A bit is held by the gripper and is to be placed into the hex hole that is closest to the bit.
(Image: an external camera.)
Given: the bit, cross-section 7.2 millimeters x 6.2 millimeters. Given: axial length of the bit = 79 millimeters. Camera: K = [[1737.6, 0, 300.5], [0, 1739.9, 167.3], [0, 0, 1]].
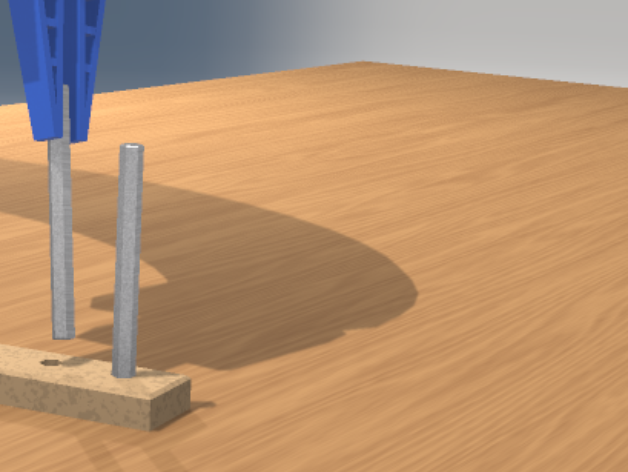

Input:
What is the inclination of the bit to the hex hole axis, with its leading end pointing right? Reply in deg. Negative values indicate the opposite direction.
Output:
+3
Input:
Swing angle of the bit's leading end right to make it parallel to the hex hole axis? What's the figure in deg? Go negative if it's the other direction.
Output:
-3
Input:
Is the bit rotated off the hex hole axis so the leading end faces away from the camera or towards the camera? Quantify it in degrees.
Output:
towards, 18°
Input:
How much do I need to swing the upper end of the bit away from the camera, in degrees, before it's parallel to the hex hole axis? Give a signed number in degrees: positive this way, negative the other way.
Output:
-18
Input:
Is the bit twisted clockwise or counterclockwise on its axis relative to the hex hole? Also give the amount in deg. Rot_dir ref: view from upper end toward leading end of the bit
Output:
Hard to tell from this view: somewhere between 28° clockwise and 3° counterclockwise. A closer look or another angle would help.
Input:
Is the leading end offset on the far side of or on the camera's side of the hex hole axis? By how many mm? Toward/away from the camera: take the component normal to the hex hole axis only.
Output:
camera's side, 2 mm
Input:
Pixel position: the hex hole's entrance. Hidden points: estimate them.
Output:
[51, 362]
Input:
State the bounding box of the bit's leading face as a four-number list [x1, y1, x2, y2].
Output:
[54, 338, 73, 339]
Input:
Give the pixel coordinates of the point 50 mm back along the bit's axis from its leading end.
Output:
[59, 176]
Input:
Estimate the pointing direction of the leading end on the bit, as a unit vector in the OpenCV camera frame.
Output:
[0.04, 0.99, -0.14]
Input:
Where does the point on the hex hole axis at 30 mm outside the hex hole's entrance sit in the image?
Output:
[54, 266]
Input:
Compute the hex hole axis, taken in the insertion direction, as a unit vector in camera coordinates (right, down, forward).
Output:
[-0.05, 0.99, 0.15]
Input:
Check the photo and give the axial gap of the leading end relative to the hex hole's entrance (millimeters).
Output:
8 mm
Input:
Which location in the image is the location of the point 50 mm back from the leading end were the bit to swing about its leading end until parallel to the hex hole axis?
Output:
[68, 177]
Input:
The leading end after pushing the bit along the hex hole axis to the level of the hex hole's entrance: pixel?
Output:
[62, 364]
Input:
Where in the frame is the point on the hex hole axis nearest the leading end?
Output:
[52, 337]
